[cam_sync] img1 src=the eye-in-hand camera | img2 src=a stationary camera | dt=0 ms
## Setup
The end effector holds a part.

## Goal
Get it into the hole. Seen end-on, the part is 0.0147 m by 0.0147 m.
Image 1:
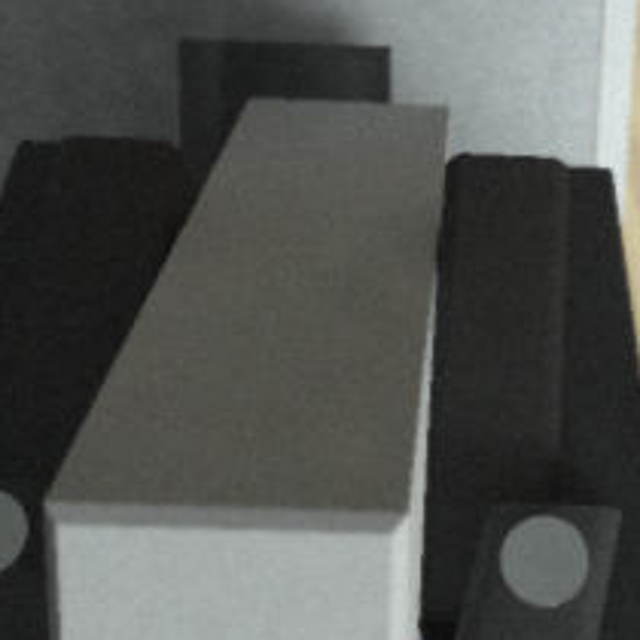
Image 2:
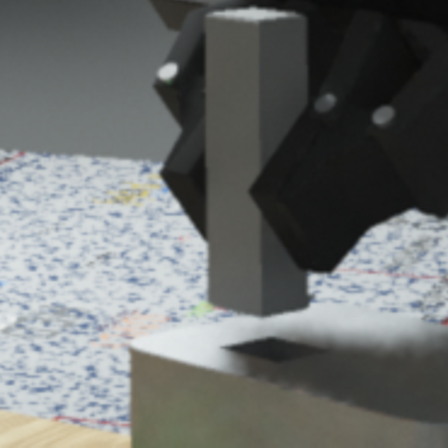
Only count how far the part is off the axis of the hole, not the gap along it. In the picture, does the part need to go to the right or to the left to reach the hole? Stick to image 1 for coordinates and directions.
It needs to go to the left.
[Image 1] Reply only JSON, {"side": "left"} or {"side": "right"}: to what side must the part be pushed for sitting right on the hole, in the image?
{"side": "left"}
